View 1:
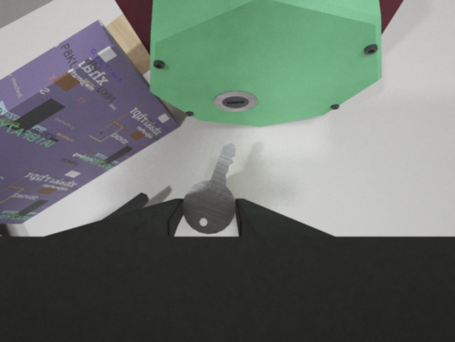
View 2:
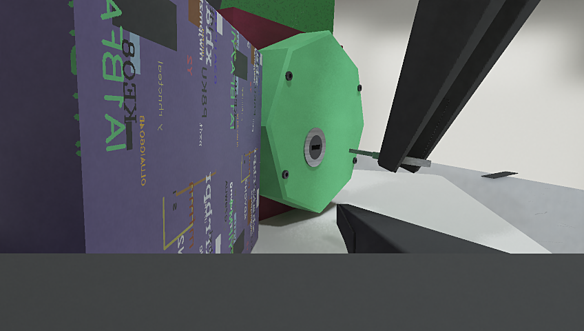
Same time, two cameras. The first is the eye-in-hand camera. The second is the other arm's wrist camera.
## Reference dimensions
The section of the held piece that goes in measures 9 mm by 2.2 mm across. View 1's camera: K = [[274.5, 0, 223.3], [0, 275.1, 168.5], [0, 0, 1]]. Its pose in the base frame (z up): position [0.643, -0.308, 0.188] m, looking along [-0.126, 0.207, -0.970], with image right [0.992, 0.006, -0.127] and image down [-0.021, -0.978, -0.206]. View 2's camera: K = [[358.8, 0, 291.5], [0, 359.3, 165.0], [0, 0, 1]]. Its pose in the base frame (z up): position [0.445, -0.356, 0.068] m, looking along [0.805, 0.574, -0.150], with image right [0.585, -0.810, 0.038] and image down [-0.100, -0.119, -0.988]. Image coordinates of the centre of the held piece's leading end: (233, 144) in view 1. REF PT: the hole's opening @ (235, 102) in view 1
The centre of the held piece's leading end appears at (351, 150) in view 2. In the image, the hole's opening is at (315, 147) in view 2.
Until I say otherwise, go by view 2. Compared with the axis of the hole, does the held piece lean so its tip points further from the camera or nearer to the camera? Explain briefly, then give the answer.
If it were straight, the held piece would be seen about 64° from end-on
It's seen about 44° from end-on
Its back end leans 64 - 44 = 20° nearer to the camera, so its tip points further from the camera
Final answer: further

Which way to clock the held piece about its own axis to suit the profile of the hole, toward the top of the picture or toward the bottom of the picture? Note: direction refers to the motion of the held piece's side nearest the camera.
down

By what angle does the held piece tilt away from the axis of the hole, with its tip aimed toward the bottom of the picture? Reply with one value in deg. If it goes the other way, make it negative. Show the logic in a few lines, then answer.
Tip at (351, 150)
30 mm back along its center line: (392, 157)
If it were straight, that would be at (403, 156)
The difference has a component of 2.7 px toward the bottom of the picture
At about 1.97 px/mm, that's 2.7 / 1.97 = 1.4 mm
Its back end leans asin(1.4 / 30) = 3° that way, so its tip points toward the top of the picture
Final answer: -3
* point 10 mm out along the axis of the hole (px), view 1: (235, 119)
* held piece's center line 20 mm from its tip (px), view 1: (219, 179)
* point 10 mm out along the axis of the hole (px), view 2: (330, 148)
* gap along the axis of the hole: 24.5 mm
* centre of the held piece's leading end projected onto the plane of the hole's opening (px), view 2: (314, 146)
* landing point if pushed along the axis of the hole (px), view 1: (232, 102)
